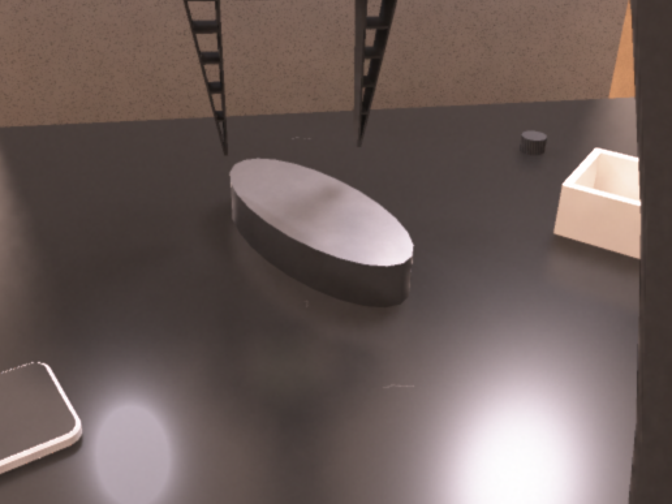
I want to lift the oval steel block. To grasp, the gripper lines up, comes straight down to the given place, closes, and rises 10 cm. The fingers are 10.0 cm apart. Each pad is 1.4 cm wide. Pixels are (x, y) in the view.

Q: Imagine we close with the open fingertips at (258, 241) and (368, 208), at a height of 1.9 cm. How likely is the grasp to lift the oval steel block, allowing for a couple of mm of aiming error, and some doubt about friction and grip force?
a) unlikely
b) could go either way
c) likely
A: b
